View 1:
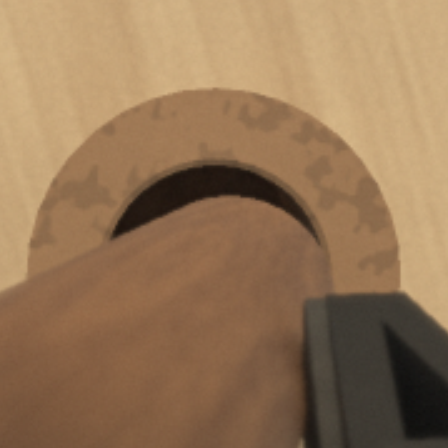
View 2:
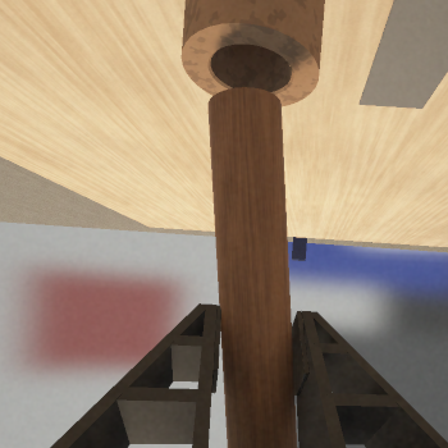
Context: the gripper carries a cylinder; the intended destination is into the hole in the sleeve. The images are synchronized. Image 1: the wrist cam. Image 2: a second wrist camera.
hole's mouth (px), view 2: [251, 73]
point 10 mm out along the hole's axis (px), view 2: [247, 123]

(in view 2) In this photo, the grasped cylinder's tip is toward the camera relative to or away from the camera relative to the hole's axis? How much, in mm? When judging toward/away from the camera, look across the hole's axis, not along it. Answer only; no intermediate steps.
toward, 1.1 mm
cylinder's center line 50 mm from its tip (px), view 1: [118, 433]

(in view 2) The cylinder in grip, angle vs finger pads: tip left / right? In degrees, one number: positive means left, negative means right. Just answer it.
7
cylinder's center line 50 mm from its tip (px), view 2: [257, 355]

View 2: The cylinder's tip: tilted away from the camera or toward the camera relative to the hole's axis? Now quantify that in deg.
toward, 1 deg

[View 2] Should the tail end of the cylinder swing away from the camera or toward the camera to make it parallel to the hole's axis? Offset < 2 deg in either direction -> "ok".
ok
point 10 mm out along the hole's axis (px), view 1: [219, 291]
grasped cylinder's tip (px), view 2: [244, 106]
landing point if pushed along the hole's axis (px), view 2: [247, 69]

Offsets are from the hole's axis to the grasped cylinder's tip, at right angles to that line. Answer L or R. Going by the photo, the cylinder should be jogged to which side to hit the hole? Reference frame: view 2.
R
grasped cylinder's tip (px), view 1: [230, 301]
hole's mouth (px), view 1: [214, 276]
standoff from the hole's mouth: 7.3 mm
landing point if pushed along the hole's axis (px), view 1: [226, 290]

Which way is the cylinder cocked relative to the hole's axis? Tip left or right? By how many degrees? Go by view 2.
left, 7 deg

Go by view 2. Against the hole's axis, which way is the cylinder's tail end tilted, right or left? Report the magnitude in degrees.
right, 7 deg

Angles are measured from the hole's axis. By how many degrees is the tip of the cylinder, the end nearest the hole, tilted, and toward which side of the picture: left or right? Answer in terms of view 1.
7° to the right

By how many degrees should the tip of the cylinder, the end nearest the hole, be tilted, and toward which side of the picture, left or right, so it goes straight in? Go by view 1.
7° to the left
